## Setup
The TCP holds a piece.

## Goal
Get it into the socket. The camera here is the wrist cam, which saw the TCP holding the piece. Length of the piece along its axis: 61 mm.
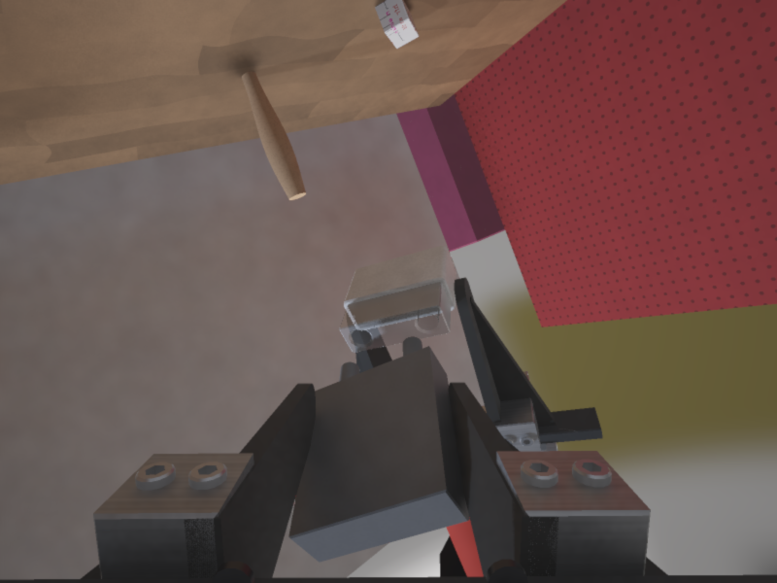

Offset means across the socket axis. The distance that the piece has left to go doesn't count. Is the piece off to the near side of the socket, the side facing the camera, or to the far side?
far
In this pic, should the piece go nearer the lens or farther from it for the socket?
Nearer
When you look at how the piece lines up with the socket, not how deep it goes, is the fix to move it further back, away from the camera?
No
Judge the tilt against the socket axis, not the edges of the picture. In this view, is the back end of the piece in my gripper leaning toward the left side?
No
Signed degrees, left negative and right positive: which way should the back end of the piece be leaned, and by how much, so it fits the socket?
-7°
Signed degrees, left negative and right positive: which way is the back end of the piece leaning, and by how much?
+7°
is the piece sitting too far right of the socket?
no
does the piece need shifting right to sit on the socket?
yes
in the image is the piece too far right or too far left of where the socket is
too far left
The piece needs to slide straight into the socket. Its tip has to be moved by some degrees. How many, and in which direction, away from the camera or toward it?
4 degrees, toward the camera.
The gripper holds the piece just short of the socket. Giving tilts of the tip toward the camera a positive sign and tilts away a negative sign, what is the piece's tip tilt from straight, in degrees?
-4°
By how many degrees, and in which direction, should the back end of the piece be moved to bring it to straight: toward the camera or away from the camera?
4°, away from the camera
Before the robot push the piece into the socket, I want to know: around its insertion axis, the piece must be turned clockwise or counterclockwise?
Clockwise
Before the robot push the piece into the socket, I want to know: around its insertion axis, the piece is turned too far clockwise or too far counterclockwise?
Too far counterclockwise
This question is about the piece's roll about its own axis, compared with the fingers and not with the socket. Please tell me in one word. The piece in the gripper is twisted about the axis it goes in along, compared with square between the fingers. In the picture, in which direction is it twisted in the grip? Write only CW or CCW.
CCW
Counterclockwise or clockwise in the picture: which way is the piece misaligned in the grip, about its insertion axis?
counterclockwise
